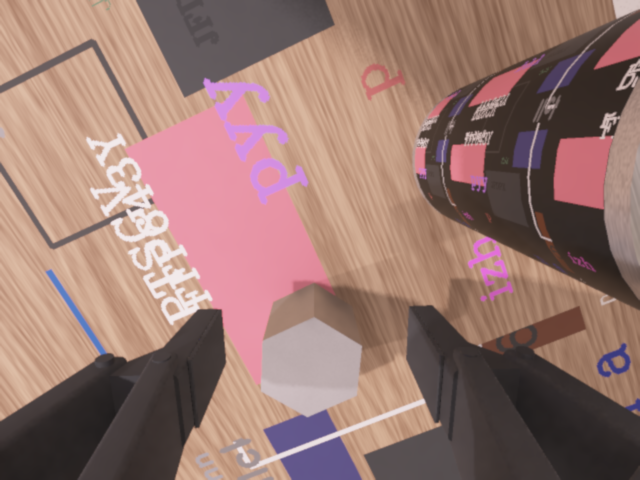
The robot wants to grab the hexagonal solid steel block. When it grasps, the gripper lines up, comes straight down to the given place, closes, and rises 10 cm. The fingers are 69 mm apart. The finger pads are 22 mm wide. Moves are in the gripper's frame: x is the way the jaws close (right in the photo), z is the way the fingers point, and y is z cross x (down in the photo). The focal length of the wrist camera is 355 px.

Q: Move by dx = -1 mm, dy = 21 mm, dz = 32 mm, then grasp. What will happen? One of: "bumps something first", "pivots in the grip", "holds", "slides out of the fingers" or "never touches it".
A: holds

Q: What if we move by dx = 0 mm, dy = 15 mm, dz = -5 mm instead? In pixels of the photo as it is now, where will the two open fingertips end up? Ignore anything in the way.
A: [224, 378] and [408, 375]

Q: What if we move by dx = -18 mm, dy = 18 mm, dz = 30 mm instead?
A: [204, 340] and [351, 337]

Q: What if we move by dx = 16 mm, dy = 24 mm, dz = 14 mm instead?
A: [273, 368] and [432, 365]

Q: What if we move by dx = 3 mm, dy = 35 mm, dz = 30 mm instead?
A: [251, 369] and [393, 367]

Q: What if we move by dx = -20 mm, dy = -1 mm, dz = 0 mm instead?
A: [170, 334] and [354, 331]

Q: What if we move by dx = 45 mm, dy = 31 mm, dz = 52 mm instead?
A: [335, 338] and [462, 336]

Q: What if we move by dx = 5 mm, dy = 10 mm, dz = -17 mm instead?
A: [228, 388] and [432, 385]
